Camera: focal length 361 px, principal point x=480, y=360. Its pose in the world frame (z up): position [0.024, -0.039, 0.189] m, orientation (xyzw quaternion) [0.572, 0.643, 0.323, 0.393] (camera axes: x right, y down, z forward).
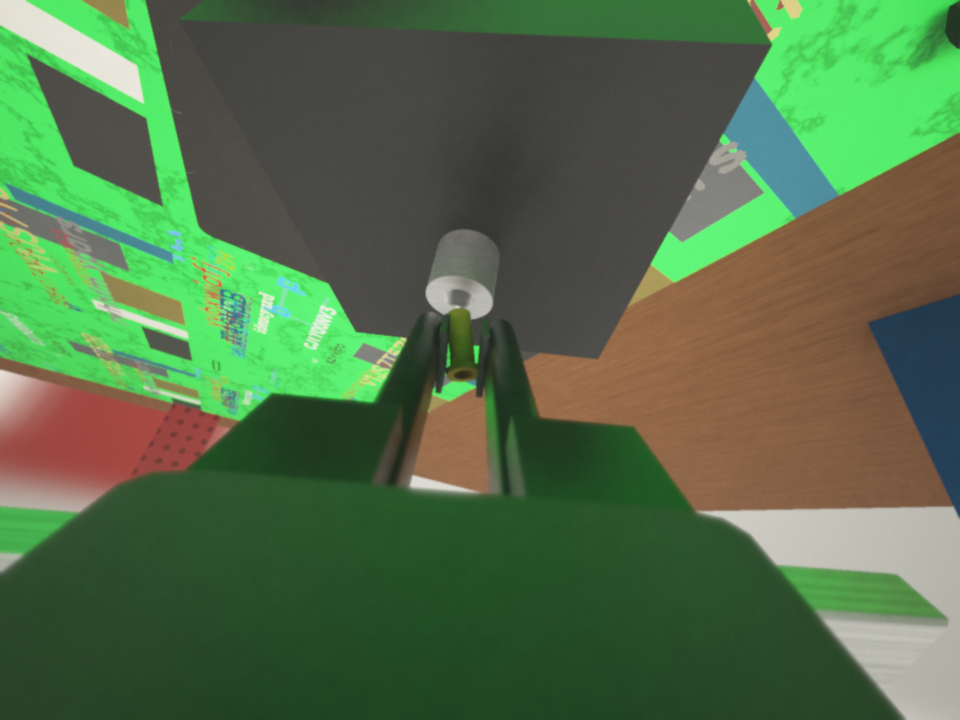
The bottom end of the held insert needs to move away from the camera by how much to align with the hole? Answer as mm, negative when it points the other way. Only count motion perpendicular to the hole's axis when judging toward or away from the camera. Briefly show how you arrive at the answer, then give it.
Tip at x=458, y=315, hole at x=459, y=299
Gap along the axis ≈ 7.3 mm
Pushed straight in, it lands at x=462, y=298
Its miss has a component of 1.2 px nearer to the camera
Scale that way ≈ 1.7 px/mm
Offset = 1.2 / 1.7 = 0.7 mm
Final answer: 0.7
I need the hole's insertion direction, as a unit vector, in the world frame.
[0.00, 0.00, -1.00]
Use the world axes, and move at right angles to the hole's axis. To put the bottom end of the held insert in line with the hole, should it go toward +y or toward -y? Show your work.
Move to the right ≈ -1.0 mm, along [0.14, 0.99, 0.00]
Move further from the camera ≈ 0.7 mm, along [0.99, -0.14, 0.00]
y: -1.0 × 0.99 + 0.7 × -0.14 = -1.1 mm
Final answer: -y
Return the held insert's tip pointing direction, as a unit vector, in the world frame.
[-0.02, -0.23, -0.97]
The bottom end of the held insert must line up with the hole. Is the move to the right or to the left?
left
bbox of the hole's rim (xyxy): [445, 290, 472, 307]
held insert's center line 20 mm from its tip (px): x=463, y=365
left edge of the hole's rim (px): x=445, y=296
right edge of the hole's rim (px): x=472, y=302
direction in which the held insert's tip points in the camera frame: [-0.10, -0.88, 0.46]
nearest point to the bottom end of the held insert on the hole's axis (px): x=455, y=315
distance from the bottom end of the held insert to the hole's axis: 1.2 mm
